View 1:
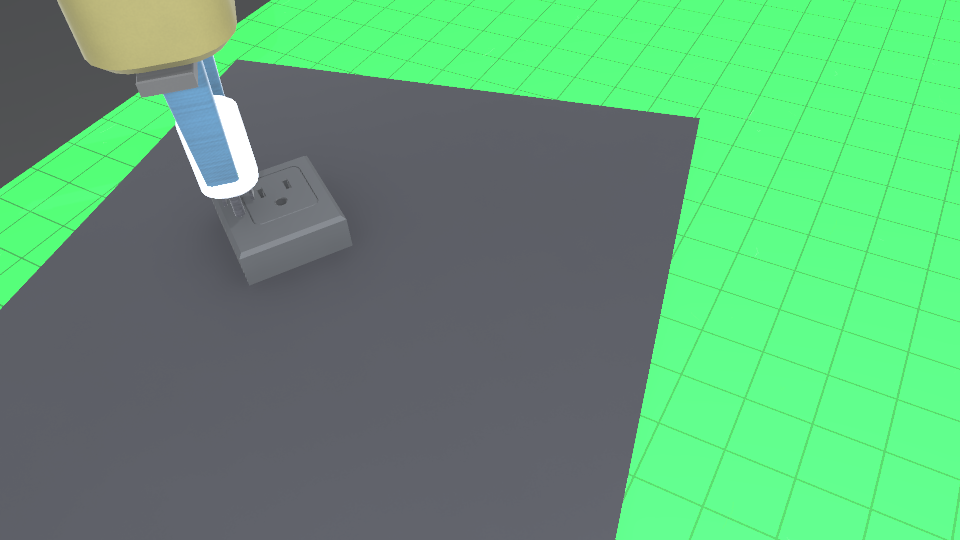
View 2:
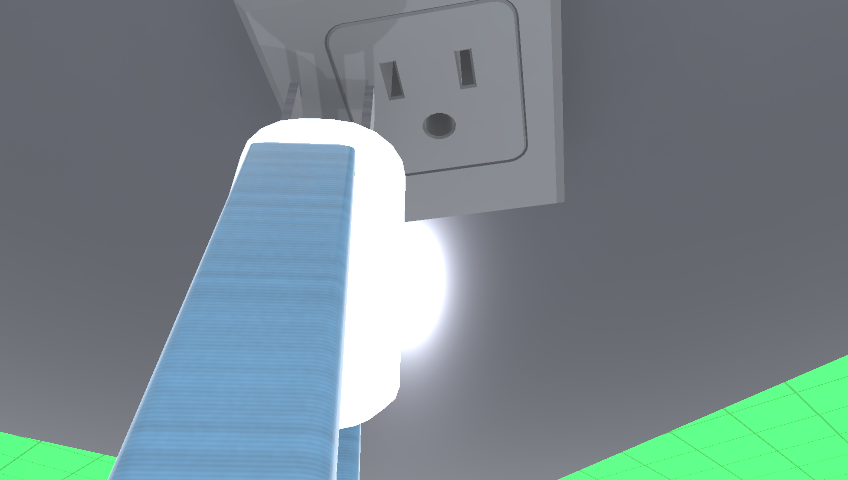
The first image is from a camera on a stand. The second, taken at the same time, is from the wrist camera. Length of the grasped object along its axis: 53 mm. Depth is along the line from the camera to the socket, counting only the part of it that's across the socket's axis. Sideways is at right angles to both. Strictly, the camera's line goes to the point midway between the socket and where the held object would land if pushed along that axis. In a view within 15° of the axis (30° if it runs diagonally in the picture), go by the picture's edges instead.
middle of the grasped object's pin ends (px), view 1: (239, 206)
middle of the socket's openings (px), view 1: (277, 194)
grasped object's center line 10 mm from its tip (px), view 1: (233, 189)
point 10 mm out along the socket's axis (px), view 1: (272, 177)
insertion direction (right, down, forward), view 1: [0.06, 0.69, 0.72]
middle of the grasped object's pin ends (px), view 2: (335, 122)
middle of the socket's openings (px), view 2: (433, 99)
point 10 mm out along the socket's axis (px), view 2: (434, 135)
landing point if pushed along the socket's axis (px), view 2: (336, 117)
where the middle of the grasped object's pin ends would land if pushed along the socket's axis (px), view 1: (240, 208)
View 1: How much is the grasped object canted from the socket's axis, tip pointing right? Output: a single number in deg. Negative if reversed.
0
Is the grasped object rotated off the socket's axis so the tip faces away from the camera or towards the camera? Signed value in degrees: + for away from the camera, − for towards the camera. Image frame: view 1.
0
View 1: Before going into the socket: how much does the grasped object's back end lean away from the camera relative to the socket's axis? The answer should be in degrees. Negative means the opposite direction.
0
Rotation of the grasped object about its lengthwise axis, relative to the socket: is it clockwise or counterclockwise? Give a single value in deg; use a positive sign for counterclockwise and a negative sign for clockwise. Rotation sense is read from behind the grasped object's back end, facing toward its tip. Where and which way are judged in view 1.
-13
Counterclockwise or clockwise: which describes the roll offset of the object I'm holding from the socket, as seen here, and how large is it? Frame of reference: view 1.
Clockwise, 13°.
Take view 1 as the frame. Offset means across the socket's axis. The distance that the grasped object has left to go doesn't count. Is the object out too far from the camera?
No
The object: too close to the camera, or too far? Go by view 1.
Too close
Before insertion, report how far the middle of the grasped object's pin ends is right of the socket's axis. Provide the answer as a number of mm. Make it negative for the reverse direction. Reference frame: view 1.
-18
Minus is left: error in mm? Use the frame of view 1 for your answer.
-18 mm
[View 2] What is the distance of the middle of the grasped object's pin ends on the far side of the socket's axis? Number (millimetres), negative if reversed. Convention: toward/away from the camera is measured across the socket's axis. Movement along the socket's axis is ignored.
+6
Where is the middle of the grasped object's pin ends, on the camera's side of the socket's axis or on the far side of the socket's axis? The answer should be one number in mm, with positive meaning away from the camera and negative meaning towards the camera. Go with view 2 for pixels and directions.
+6
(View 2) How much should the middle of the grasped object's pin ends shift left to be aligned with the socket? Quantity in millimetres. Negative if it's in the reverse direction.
-17
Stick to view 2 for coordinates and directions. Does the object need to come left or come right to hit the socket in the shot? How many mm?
Right, 17 mm
